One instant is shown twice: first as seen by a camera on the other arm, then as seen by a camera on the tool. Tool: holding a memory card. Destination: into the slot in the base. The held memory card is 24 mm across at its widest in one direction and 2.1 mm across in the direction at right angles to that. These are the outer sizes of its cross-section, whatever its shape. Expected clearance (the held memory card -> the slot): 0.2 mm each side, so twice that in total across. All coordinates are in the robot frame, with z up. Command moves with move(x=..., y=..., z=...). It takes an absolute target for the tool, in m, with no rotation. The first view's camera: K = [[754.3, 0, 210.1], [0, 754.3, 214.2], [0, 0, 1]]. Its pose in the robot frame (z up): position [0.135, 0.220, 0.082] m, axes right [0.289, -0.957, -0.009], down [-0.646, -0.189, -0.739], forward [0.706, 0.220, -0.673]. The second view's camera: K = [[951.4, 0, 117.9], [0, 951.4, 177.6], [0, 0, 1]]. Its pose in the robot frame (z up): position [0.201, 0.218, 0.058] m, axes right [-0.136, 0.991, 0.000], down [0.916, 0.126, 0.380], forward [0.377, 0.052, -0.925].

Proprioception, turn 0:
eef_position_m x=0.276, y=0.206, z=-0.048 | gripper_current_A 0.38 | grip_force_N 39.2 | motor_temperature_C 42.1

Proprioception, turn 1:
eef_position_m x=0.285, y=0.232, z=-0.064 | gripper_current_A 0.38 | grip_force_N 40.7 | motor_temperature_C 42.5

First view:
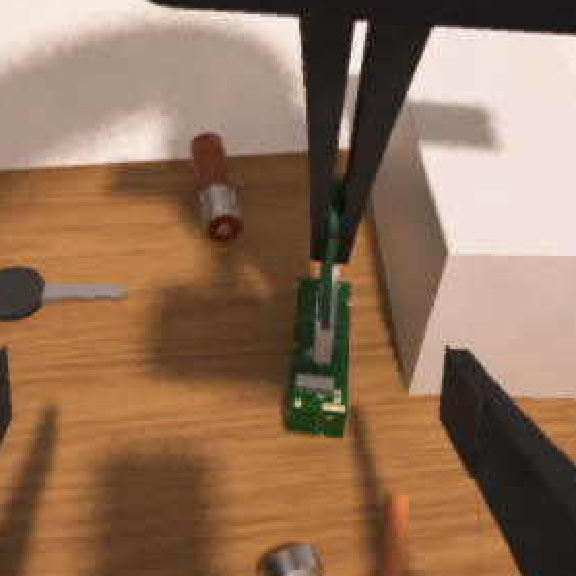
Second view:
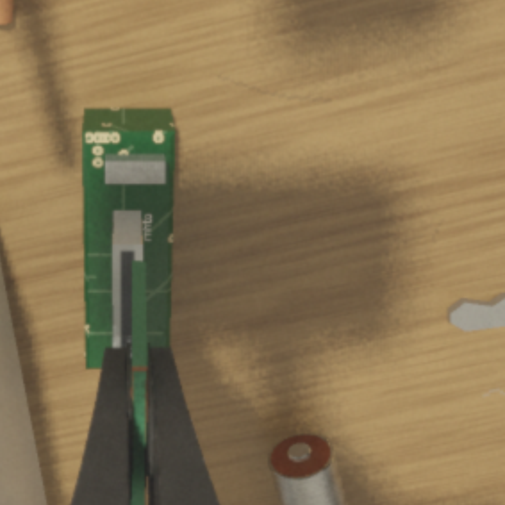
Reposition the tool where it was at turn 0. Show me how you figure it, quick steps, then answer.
Now at x=0.285, y=0.232, z=-0.064
Move by x=-0.009, y=-0.026, z=0.016
x: 0.285 - 0.009 = 0.276
y: 0.232 - 0.026 = 0.206
z: -0.064 + 0.016 = -0.048
Answer: move(x=0.276, y=0.206, z=-0.048)

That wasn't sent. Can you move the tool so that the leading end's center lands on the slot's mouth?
move(x=0.286, y=0.230, z=-0.068)

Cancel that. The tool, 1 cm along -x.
move(x=0.275, y=0.232, z=-0.064)

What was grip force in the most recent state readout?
40.7 N
